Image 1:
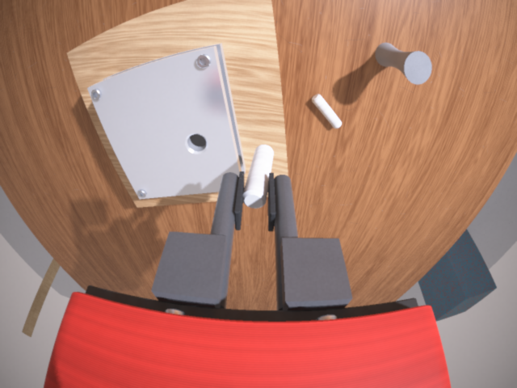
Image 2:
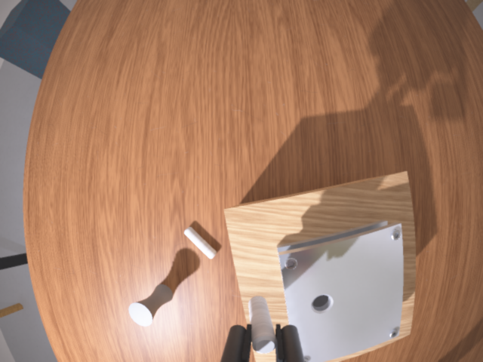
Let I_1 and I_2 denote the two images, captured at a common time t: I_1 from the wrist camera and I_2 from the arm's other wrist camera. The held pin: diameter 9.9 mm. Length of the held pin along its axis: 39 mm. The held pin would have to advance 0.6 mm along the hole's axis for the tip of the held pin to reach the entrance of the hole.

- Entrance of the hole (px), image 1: (196, 143)
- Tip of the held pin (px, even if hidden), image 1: (264, 151)
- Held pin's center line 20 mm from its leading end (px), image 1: (259, 173)
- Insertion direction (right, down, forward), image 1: [0.02, -0.66, 0.75]
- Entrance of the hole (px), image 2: (322, 304)
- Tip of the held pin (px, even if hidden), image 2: (257, 302)
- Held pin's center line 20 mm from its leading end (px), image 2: (260, 321)
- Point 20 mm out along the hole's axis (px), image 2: (331, 322)
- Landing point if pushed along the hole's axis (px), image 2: (257, 302)
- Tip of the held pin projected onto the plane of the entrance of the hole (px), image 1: (264, 151)

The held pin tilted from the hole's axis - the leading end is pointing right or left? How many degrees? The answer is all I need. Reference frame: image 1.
6 deg right
